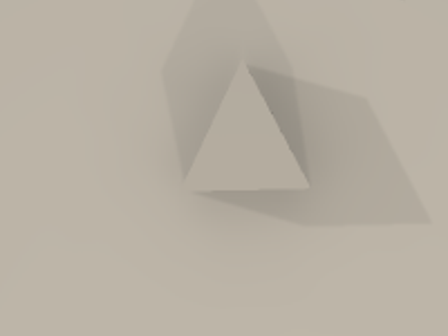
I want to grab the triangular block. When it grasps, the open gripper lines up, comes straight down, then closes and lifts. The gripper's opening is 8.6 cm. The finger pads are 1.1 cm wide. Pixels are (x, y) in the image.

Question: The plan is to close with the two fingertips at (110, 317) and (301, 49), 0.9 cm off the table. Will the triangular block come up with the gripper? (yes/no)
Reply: yes
